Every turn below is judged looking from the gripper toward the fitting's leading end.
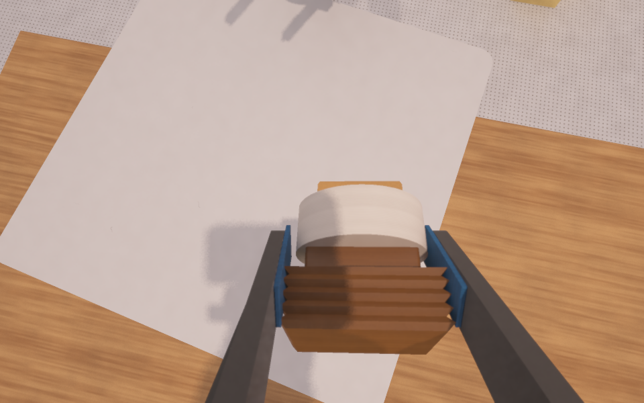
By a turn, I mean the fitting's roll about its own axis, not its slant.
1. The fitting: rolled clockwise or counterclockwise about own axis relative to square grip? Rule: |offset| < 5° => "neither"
neither
